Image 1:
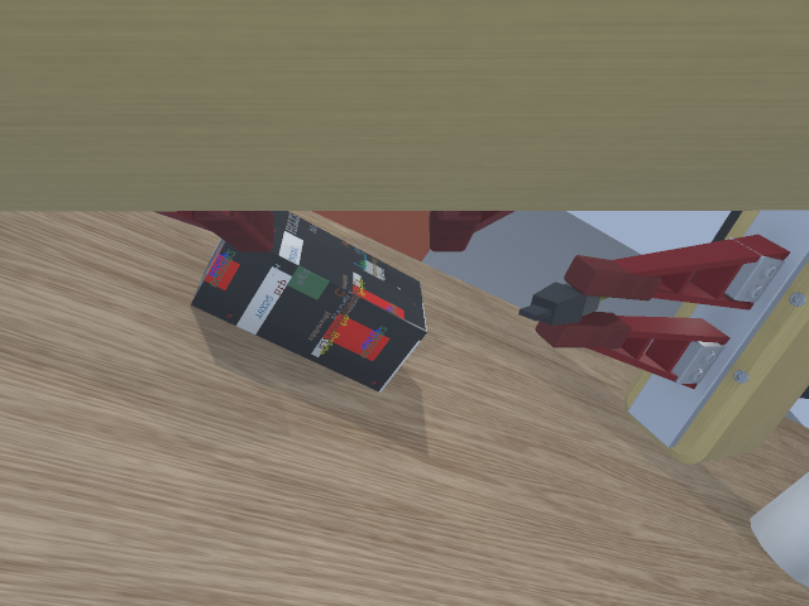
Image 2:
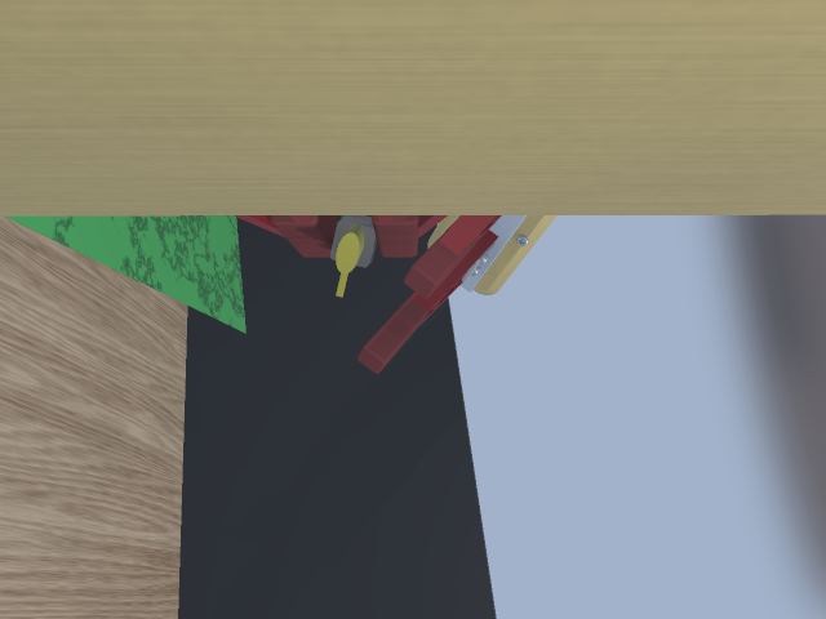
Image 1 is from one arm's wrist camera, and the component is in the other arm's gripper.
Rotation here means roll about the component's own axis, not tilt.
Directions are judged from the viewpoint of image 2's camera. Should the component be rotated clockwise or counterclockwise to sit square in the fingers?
counterclockwise

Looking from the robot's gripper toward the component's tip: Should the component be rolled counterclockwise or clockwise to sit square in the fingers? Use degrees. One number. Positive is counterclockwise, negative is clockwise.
+14.1
